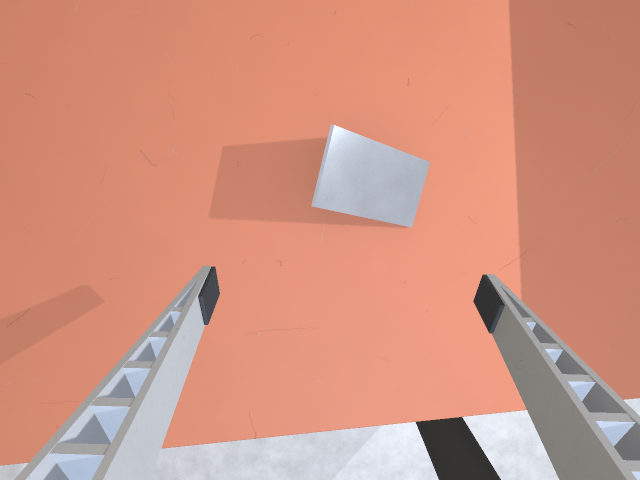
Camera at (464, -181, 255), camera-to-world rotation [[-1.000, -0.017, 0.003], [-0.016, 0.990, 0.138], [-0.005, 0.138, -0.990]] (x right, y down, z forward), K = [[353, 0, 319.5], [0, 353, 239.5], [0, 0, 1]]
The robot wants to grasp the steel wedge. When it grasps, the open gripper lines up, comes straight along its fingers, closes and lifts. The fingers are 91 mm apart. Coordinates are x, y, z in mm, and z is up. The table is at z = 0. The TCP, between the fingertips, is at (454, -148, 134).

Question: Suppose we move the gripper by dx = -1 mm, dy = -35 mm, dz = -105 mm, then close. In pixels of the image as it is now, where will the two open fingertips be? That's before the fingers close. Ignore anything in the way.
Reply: (266, 184) and (410, 188)

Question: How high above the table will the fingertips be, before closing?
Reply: 29 mm

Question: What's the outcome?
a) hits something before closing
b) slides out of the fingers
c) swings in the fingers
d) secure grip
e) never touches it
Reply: b
